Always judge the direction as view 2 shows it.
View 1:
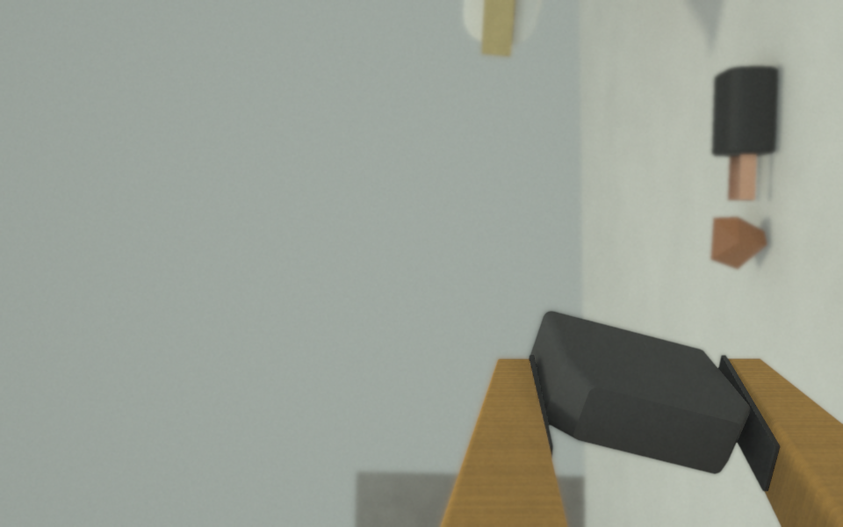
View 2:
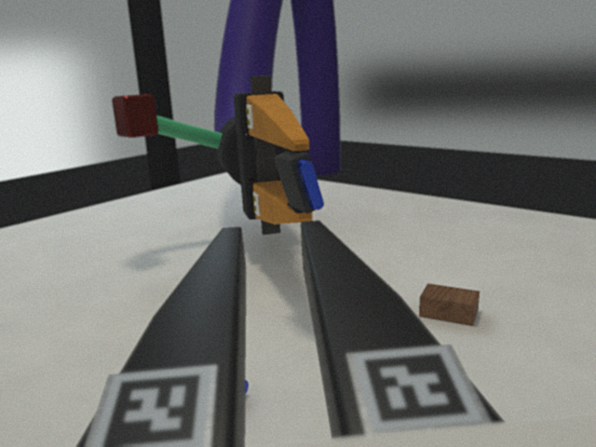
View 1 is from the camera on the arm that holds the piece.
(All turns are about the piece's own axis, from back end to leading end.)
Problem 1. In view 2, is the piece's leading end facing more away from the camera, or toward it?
toward
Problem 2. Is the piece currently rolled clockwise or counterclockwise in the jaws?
counterclockwise
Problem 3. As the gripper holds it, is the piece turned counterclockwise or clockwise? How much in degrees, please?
15.3 degrees counterclockwise
